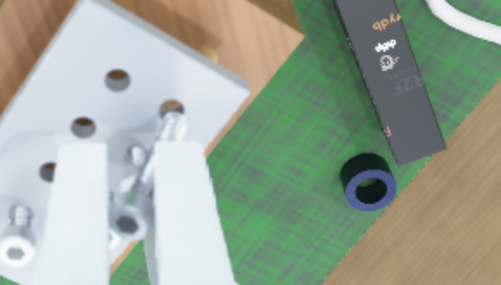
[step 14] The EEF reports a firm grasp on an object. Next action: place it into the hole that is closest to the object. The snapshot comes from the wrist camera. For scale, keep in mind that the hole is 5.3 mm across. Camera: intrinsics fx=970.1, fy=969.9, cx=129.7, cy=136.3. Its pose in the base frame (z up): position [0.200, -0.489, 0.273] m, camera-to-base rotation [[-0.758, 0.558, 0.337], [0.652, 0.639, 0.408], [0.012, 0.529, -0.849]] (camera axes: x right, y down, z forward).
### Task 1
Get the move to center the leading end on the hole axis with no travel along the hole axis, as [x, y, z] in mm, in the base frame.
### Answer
[0.5, -0.4, 0.0]
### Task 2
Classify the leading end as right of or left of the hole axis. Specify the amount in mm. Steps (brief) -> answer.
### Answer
Leading end at (176, 122), hole at (171, 110)
Gap along the axis ≈ 4.6 mm
Pushed straight in, it lands at (174, 111)
Its miss has a component of 3.2 px right
Scale that way ≈ 5.0 px/mm
Offset = 3.2 / 5.0 = 0.6 mm
=> Right, 0.6 mm
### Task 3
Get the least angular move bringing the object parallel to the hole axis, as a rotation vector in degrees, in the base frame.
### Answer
[-9, -15, 0]
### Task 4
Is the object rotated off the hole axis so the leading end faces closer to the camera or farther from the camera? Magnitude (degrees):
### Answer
Closer, 1°
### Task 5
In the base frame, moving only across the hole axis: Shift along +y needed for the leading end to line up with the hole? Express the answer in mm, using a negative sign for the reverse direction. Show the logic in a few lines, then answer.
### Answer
Move right ≈ -0.6 mm, along [-0.82, 0.57, 0.00]
Move farther from the camera ≈ -0.1 mm, along [0.57, 0.82, 0.00]
y: -0.6 × 0.57 + -0.1 × 0.82 = -0.4 mm
=> -0.4
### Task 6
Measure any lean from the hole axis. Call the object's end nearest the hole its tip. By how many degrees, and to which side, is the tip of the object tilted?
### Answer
18° to the right
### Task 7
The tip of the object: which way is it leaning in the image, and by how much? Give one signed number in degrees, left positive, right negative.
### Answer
-18°
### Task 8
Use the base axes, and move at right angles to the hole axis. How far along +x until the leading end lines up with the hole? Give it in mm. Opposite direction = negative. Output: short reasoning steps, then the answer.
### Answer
Move right ≈ -0.6 mm, along [-0.82, 0.57, 0.00]
Move farther from the camera ≈ -0.1 mm, along [0.57, 0.82, 0.00]
x: -0.6 × -0.82 + -0.1 × 0.57 = 0.4 mm
=> 0.4
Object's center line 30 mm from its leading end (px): (131, 216)
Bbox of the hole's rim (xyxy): [158, 99, 185, 122]
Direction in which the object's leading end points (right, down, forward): [0.29, -0.55, 0.78]
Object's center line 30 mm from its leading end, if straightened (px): (185, 213)
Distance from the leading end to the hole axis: 0.6 mm
